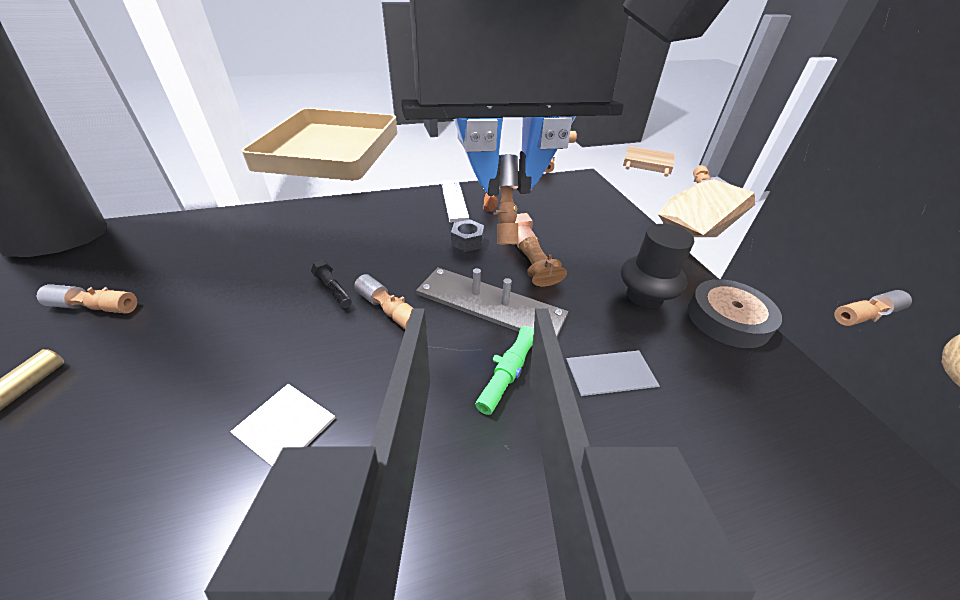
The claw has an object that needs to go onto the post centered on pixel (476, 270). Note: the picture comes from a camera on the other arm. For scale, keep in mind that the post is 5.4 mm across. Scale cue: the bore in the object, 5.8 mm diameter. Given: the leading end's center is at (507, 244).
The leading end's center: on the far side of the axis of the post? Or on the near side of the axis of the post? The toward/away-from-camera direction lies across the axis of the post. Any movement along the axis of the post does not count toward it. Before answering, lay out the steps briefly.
Leading end at (507, 244), post at (476, 270)
Gap along the axis ≈ 19.8 mm
Pushed straight on, it lands at (505, 268)
Its miss has a component of 4.5 px to the far side
Scale that way ≈ 0.9 px/mm
Offset = 4.5 / 0.9 = 5.0 mm
Answer: far side
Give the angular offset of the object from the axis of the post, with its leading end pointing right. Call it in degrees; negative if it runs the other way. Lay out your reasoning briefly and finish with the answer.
Leading end at (507, 244)
50 mm back along its center line: (506, 166)
If it were straight, that would be at (514, 171)
The difference has a component of 7.0 px left
At about 1.64 px/mm, that's 7.0 / 1.64 = 4.3 mm
Its upper end leans asin(4.3 / 50) = 5° that way, so its leading end points right
Answer: +5
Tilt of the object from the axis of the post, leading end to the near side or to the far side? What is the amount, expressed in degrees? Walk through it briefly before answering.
If it were straight, the object would be seen about 56° from end-on
It's seen about 92° from end-on
Its upper end leans 92 - 56 = 36° to the far side, so its leading end points to the near side
Answer: near side, 36 degrees
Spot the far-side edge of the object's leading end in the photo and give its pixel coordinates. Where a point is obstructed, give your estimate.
(508, 244)
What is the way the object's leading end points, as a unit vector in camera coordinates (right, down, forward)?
[0.02, 0.99, 0.11]
